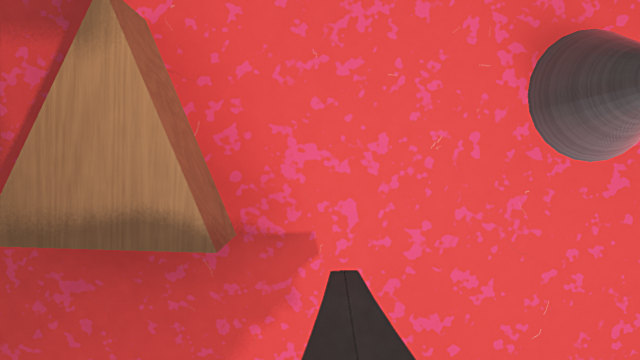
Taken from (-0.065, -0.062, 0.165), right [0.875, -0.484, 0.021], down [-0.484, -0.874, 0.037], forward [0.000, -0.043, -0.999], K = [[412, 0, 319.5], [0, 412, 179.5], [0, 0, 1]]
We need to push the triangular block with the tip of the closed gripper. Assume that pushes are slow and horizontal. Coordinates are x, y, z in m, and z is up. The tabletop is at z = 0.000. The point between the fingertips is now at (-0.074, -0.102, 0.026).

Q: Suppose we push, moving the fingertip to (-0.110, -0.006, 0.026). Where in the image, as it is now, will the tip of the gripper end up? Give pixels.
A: (110, 79)

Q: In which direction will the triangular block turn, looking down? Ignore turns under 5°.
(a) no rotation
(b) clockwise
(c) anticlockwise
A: c
